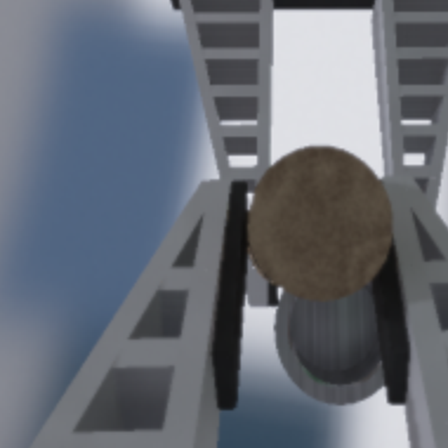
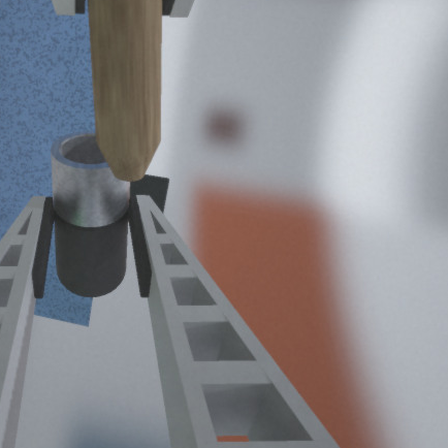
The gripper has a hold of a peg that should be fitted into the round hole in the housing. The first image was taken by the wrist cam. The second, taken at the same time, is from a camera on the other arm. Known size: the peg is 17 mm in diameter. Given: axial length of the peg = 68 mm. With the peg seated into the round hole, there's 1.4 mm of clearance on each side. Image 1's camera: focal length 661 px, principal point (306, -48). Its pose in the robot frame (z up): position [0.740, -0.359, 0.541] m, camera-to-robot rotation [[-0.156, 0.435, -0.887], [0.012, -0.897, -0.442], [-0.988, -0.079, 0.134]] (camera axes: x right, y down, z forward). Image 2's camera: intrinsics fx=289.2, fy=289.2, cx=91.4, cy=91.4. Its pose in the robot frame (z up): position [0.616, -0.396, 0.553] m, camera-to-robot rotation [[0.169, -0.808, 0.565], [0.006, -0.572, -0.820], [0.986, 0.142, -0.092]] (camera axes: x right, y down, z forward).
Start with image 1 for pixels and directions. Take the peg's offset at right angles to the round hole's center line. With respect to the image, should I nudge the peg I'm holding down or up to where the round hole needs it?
down
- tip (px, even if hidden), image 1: (288, 241)
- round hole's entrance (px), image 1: (339, 326)
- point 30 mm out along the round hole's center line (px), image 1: (352, 342)
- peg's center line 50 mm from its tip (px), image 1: (308, 227)
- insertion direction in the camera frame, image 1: [-0.02, 0.43, 0.90]
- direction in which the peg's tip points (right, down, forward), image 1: [-0.08, 0.43, 0.90]
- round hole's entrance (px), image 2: (91, 147)
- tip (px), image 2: (128, 172)
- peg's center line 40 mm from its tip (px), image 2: (124, 23)
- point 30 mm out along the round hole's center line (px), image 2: (90, 56)
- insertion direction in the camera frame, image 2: [0.00, 0.96, 0.29]
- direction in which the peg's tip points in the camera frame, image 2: [0.06, 0.95, 0.29]
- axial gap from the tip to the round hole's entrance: 0.5 mm
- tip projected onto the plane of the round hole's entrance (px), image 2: (128, 174)
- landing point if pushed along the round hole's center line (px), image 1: (288, 241)
